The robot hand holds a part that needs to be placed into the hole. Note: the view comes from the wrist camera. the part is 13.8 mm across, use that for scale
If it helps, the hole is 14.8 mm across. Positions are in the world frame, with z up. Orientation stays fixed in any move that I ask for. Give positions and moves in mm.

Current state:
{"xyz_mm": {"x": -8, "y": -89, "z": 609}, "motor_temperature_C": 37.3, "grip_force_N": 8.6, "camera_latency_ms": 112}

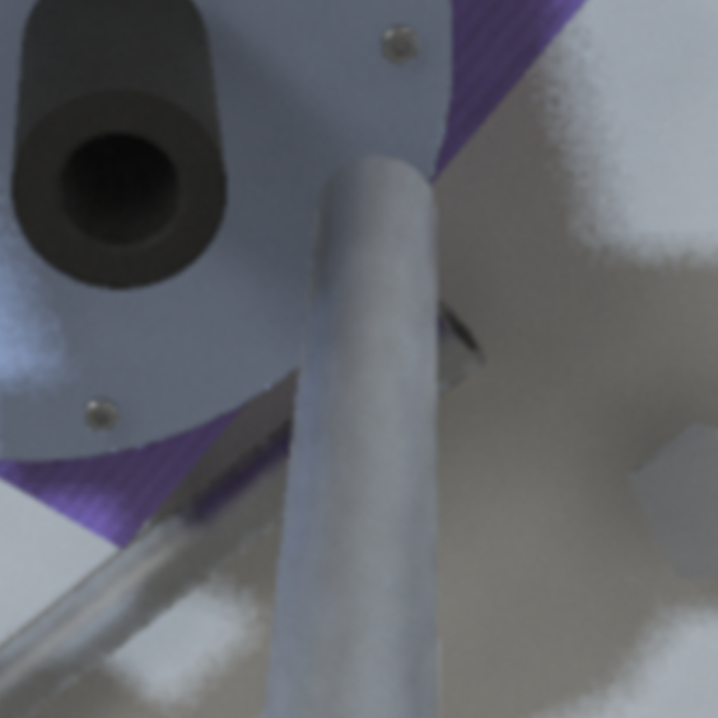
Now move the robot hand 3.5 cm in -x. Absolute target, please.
{"x": -43, "y": -89, "z": 609}
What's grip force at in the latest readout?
8.6 N
